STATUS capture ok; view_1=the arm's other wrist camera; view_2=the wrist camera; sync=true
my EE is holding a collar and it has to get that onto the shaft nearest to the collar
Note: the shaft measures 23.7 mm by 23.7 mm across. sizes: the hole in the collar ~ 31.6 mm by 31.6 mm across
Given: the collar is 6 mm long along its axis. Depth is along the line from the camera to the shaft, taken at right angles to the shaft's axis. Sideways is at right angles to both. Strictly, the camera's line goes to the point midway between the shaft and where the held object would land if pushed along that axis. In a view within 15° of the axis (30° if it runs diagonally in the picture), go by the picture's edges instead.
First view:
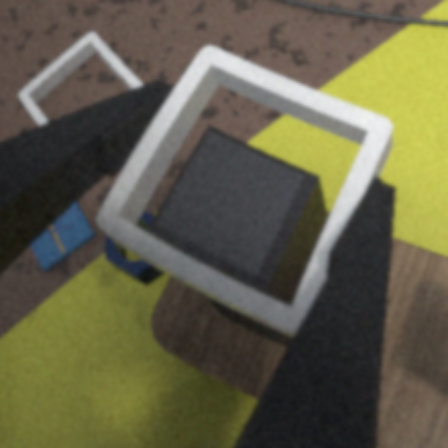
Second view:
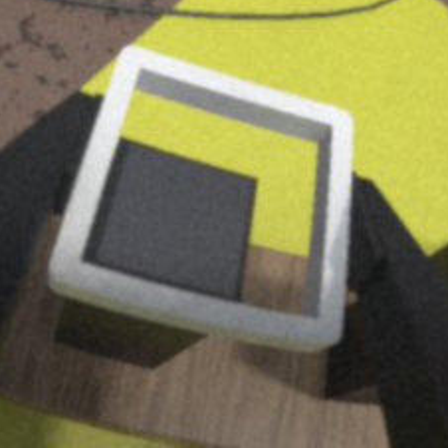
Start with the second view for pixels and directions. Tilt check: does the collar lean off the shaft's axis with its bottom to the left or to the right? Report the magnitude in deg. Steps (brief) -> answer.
Bottom at (210, 205)
10 mm back along its center line: (230, 177)
If it were straight, that would be at (232, 175)
The difference has a component of 2.1 px to the left
At about 7.24 px/mm, that's 2.1 / 7.24 = 0.3 mm
Its tail end leans asin(0.3 / 10) = 2° that way, so its bottom points to the right
Answer: Right, 2 degrees
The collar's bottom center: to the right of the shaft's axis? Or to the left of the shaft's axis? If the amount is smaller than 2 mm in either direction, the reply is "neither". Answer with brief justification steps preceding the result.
Bottom at (210, 205), shaft at (179, 218)
Gap along the axis ≈ 2.8 mm
Pushed straight on, it lands at (205, 212)
Its miss has a component of 25.9 px to the right
Scale that way ≈ 6.57 px/mm
Offset = 25.9 / 6.57 = 3.9 mm
Answer: Right
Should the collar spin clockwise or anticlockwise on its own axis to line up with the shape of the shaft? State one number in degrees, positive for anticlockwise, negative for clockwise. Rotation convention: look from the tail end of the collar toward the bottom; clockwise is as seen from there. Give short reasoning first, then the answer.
Across its bottom, its midline runs from (84, 167) to (330, 234)
Matched to the shaft, that would run from (84, 167) to (330, 234)
So it's rolled about 0°
Answer: 0
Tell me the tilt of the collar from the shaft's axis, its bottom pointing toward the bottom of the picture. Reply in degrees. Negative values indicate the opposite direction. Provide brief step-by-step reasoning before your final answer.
Bottom at (210, 205)
10 mm back along its center line: (230, 177)
If it were straight, that would be at (232, 175)
The difference has a component of 1.9 px toward the bottom of the picture
At about 6.6 px/mm, that's 1.9 / 6.6 = 0.3 mm
Its tail end leans asin(0.3 / 10) = 2° that way, so its bottom points toward the top of the picture
Answer: -2
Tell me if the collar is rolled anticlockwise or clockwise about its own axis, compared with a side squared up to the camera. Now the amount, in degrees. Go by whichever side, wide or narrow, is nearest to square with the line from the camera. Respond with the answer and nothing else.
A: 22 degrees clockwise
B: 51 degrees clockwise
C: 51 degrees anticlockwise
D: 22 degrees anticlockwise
D
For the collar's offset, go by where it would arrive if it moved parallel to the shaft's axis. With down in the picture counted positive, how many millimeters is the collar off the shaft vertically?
-1.5 mm
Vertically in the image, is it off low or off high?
High
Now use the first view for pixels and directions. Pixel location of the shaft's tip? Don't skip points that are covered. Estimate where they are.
(230, 199)
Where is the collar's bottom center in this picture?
(250, 191)
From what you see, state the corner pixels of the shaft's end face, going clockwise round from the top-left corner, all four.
(210, 130), (304, 175), (256, 275), (156, 222)
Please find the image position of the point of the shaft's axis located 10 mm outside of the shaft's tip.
(216, 172)
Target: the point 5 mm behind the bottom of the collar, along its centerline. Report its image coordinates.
(243, 178)
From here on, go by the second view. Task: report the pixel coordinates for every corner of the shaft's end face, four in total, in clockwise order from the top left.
(130, 142), (250, 179), (233, 296), (96, 258)
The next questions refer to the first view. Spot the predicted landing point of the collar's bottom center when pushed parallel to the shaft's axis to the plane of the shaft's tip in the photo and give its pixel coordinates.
(253, 198)
